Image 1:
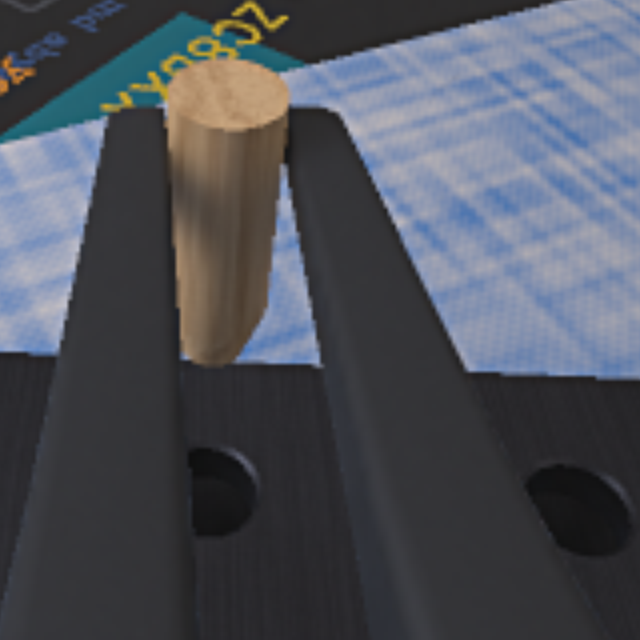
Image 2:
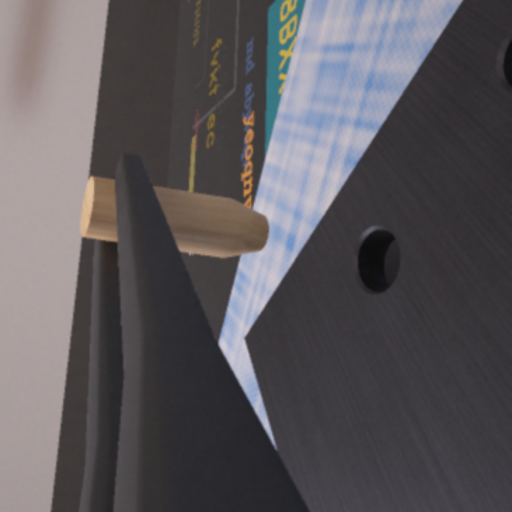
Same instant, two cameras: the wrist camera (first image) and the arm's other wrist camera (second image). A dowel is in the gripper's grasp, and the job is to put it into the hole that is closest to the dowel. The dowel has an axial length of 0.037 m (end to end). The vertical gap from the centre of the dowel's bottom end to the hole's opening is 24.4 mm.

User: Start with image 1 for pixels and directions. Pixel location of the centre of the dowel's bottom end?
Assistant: (211, 341)
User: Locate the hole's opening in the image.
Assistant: (206, 487)
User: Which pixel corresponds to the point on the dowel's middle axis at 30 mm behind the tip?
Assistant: (224, 148)
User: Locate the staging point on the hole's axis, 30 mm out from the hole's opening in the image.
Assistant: (218, 332)
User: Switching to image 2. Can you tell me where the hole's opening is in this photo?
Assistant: (375, 259)
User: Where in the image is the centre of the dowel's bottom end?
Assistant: (259, 233)
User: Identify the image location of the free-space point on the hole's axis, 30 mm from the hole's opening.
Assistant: (239, 239)
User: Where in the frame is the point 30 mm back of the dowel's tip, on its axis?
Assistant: (121, 211)
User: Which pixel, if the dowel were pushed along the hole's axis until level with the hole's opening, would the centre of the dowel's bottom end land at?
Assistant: (366, 249)
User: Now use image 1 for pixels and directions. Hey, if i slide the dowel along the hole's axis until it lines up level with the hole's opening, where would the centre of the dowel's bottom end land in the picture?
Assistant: (202, 464)
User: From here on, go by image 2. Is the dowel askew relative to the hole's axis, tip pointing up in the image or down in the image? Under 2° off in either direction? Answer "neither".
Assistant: neither
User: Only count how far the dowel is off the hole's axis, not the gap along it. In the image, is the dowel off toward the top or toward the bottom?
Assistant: Top
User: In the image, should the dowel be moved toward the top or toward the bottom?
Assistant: Bottom
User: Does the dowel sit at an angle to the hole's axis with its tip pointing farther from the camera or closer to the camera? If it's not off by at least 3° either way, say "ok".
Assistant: ok
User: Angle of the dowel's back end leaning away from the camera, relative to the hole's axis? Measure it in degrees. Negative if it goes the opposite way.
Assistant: 0
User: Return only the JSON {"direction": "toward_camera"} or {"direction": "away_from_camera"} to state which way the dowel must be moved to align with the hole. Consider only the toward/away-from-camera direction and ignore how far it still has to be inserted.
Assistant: {"direction": "toward_camera"}
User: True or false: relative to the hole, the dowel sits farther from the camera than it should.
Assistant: True
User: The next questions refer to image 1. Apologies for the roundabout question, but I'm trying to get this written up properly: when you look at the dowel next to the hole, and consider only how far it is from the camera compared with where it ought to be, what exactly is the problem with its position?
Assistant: It's too far from the camera
